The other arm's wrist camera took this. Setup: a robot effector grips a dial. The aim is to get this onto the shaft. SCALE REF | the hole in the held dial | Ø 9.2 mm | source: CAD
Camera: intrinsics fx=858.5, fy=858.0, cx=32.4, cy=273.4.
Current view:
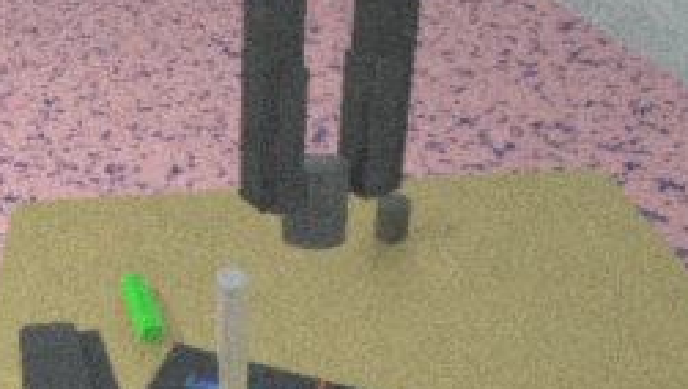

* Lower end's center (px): (313, 238)
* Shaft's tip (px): (232, 277)
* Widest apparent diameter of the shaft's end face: 31 px
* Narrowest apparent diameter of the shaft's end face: 18 px
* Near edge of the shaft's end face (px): (231, 287)
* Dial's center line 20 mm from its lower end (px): (316, 175)
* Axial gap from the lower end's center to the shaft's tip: 2 mm
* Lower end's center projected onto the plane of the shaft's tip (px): (312, 244)
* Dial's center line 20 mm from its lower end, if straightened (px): (316, 181)
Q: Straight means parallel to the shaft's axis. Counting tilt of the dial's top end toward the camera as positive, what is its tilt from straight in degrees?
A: -13°
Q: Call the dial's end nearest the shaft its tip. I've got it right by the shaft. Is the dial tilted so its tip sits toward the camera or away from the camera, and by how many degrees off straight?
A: Tip toward the camera, 13°
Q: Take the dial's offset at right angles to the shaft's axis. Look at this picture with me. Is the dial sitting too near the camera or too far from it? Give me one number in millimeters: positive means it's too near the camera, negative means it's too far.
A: -18 mm
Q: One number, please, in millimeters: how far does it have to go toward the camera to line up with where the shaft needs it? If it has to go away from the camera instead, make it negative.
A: +18 mm
